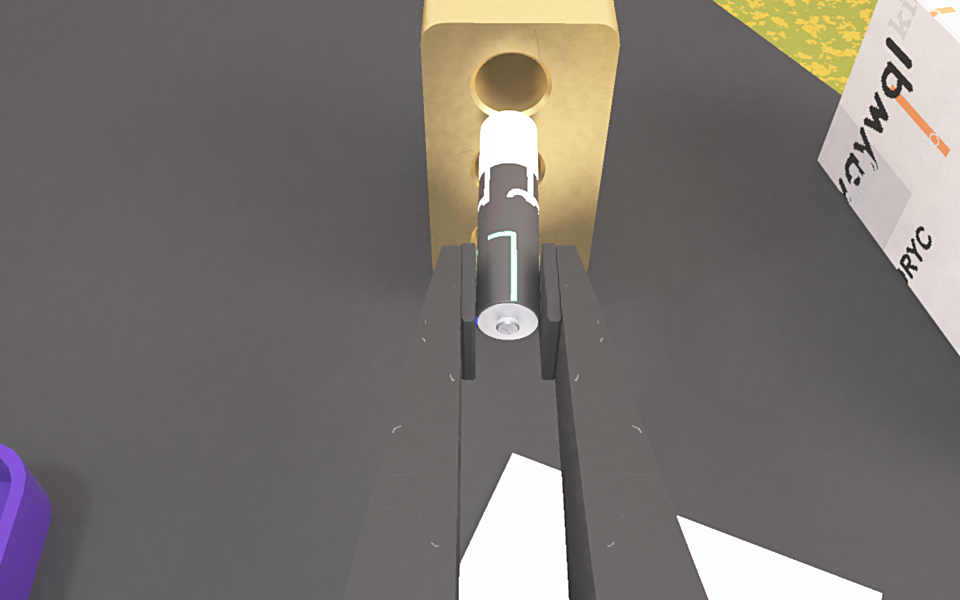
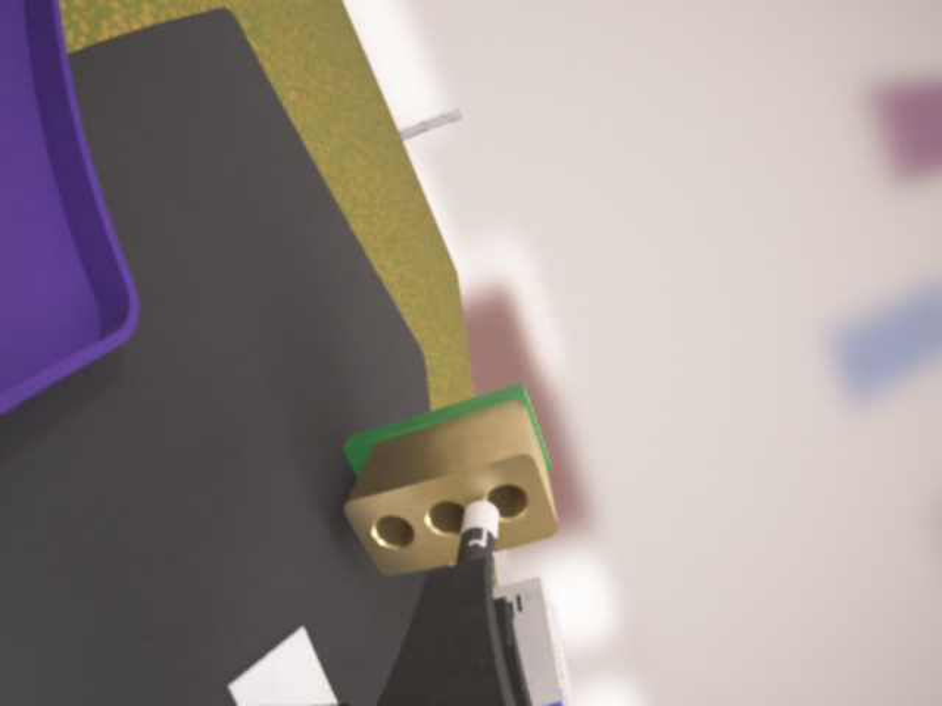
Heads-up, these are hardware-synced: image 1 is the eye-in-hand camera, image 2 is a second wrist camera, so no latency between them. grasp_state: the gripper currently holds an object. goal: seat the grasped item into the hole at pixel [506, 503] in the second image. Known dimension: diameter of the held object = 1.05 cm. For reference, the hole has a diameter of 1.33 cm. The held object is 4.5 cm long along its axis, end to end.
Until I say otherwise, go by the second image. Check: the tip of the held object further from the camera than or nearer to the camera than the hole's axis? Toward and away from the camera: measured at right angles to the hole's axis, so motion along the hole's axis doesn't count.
Further
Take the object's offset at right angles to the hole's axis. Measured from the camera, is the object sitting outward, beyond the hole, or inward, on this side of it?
Outward
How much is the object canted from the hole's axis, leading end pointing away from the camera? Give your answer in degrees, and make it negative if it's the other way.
0
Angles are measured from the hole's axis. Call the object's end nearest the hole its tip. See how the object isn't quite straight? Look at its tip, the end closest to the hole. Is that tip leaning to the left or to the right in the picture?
Right
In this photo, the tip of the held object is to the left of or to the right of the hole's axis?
Left
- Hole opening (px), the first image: (510, 86)
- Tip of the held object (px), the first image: (508, 131)
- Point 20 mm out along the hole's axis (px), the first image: (512, 159)
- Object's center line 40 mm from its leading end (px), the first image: (507, 302)
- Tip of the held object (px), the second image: (481, 513)
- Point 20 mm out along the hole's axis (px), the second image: (508, 542)
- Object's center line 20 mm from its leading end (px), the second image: (476, 554)
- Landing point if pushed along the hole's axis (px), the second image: (481, 509)
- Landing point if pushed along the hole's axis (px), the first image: (508, 123)
